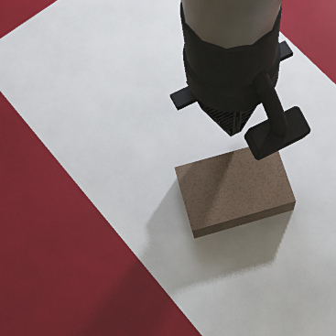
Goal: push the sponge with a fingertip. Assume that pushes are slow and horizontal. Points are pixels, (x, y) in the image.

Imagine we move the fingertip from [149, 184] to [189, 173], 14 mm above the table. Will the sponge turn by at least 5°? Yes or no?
Yes

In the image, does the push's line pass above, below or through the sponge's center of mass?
Above it

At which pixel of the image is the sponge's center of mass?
[234, 188]
